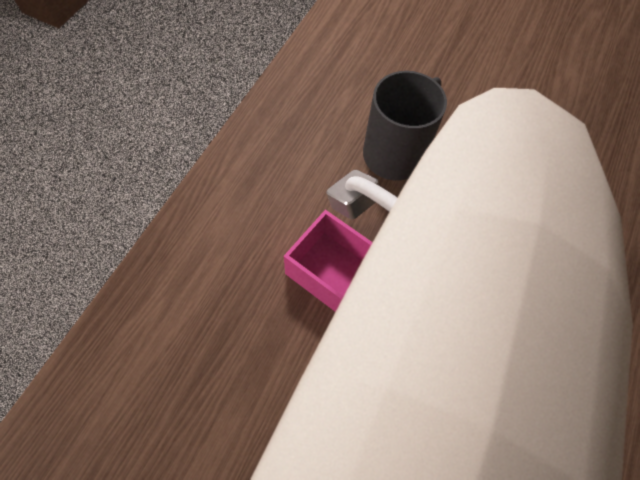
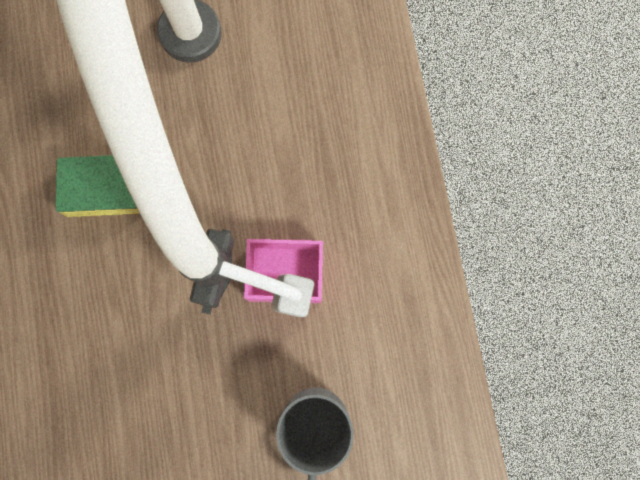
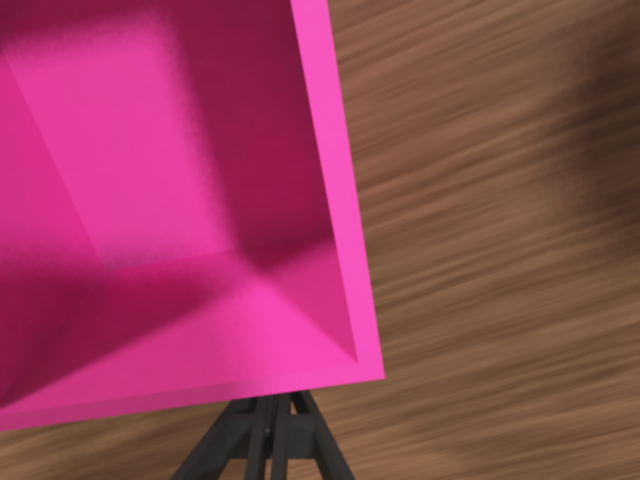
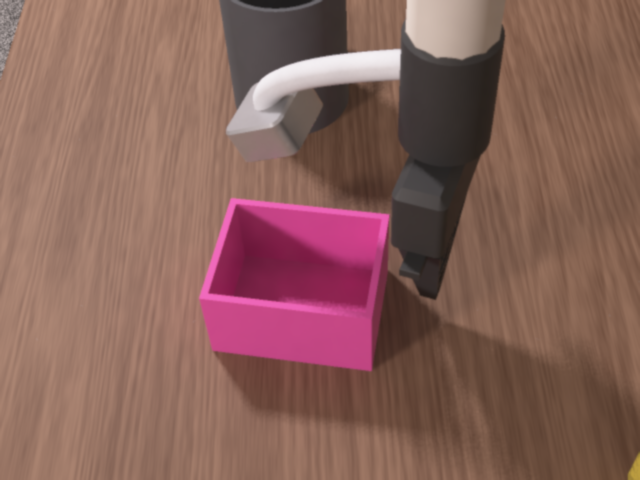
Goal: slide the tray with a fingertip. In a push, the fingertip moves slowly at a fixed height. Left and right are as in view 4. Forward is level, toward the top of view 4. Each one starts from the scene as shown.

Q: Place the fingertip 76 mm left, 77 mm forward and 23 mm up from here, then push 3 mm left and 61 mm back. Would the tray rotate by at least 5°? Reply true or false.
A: false

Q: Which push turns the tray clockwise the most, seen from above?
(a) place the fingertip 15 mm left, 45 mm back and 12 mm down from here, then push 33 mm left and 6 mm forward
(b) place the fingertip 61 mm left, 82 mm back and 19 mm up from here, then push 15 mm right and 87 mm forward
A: (a)

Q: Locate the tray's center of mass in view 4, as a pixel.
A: (300, 288)

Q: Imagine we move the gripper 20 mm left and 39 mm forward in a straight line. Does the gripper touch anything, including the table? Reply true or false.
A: true

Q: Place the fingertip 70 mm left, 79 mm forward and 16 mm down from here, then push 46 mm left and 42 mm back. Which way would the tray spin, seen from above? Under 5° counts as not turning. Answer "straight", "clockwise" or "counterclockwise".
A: counterclockwise

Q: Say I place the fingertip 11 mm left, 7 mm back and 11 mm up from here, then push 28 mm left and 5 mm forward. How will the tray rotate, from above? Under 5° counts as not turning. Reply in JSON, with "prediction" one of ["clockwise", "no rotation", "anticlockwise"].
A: {"prediction": "no rotation"}

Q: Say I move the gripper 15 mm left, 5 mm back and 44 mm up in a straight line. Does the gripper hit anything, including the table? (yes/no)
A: no

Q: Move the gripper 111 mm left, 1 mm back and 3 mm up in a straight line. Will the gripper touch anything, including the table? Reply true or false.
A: true

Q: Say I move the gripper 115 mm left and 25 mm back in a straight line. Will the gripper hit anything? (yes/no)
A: yes
